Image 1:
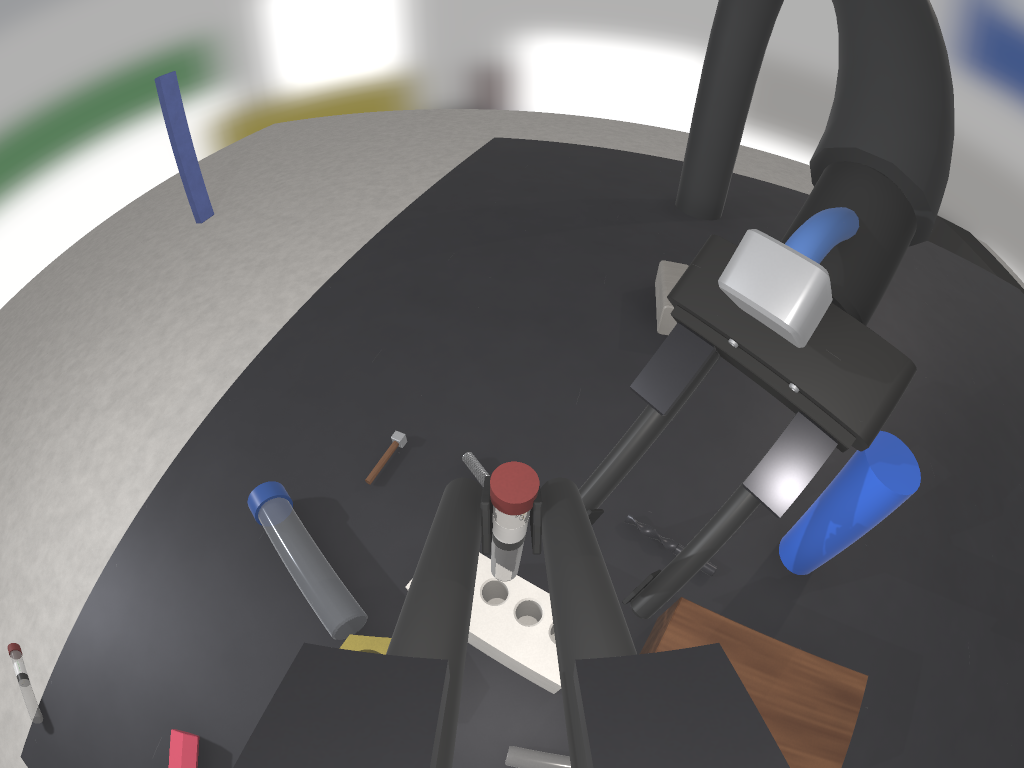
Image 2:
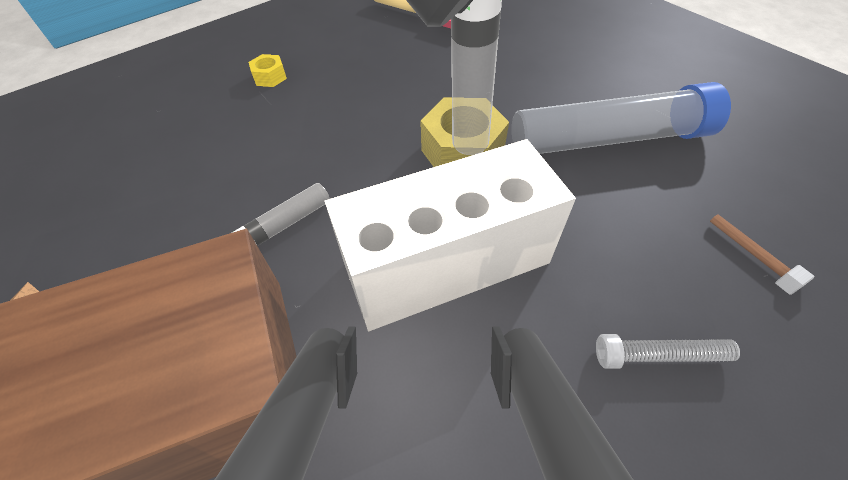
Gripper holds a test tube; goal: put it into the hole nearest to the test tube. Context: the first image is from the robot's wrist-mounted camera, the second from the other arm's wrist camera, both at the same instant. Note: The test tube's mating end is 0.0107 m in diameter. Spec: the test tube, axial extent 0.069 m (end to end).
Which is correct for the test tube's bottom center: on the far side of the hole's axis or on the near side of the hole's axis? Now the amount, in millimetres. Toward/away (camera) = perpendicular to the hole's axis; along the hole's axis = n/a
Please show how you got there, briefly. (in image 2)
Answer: Image 2: bottom at [470, 143], hole at [472, 203]
Image 1: bottom at [504, 569], hole at [495, 591]
Let g be the gap along the axis, d the offset away from image 2's camera, and s the offset to the right in image 2
s ≈ -2.5 mm
In image 2 it looks 17.4 mm out along the axis: 0.66 g + 0.76 d + 0.01 s = 17.4
In image 1 it looks 4.6 mm across the axis (right is positive): -0.94 d - 0.35 s = 4.6
Solving: g = 31.0 mm, d = -4.0 mm
Final answer: 4.0 mm to the near side
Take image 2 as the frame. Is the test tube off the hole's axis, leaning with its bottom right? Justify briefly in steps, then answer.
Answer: Bottom at [470, 143]
30 mm back along its center line: [474, 48]
If it were straight, that would be at [479, 46]
The difference has a component of 4.6 px left
At about 4.24 px/mm, that's 4.6 / 4.24 = 1.1 mm
Its top leans asin(1.1 / 30) = 2° that way, so its bottom points right
Final answer: yes
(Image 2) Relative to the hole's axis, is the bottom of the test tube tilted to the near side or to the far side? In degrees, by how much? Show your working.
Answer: Bottom at [470, 143]
30 mm back along its center line: [474, 48]
If it were straight, that would be at [479, 46]
The difference has a component of 2.9 px to the near side
At about 2.32 px/mm, that's 2.9 / 2.32 = 1.2 mm
Its top leans asin(1.2 / 30) = 2° that way, so its bottom points to the far side
Final answer: 2 deg to the far side
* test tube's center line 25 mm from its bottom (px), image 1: [507, 545]
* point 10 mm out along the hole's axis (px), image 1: [494, 585]
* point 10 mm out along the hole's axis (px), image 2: [474, 184]
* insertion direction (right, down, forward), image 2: [0.02, 0.58, 0.81]
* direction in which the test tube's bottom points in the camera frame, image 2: [0.06, 0.55, 0.83]
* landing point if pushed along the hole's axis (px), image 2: [464, 211]
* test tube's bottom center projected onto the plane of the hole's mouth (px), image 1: [505, 592]
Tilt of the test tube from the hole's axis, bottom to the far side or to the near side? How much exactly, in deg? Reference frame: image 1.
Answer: 1 deg to the far side
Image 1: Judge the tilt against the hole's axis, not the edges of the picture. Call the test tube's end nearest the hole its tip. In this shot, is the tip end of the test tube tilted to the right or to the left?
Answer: It's tilted to the left.
